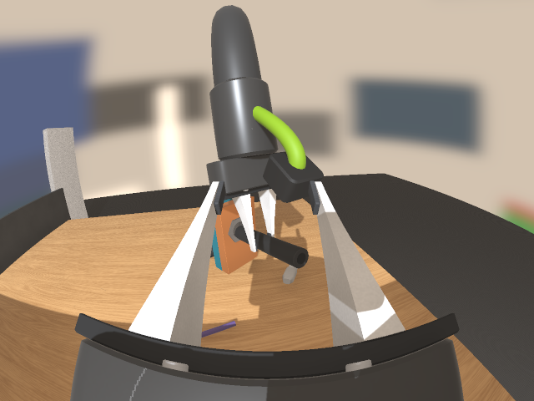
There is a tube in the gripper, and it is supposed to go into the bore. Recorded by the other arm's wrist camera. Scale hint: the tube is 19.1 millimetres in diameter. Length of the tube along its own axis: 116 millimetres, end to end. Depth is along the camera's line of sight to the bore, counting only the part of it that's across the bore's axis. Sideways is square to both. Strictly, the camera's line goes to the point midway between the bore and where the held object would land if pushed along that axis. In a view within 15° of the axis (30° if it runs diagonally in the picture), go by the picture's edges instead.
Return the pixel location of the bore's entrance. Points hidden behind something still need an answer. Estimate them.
[239, 229]
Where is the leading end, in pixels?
[241, 232]
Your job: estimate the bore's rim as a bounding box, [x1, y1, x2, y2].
[233, 221, 245, 237]
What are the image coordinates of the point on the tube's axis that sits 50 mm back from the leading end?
[261, 241]
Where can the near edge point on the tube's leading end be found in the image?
[235, 230]
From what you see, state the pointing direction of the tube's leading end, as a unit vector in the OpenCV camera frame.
[-0.56, -0.08, 0.83]
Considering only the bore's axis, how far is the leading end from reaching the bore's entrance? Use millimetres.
8 mm
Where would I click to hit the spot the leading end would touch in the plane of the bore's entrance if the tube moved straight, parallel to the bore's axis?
[237, 230]
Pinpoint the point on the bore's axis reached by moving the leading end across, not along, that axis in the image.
[243, 231]
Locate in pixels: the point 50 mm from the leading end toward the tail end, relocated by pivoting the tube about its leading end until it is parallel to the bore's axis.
[270, 243]
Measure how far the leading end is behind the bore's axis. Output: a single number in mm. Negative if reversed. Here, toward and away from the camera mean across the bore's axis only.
-3
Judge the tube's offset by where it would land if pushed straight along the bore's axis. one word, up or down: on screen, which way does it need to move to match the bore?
up
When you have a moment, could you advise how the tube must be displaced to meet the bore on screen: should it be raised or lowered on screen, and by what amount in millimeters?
Raised, 3 mm
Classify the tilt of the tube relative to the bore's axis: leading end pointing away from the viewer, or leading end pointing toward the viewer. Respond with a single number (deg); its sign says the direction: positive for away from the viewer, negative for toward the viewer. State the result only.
18
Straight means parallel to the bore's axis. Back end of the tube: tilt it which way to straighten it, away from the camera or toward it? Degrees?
Away from the camera, 18°
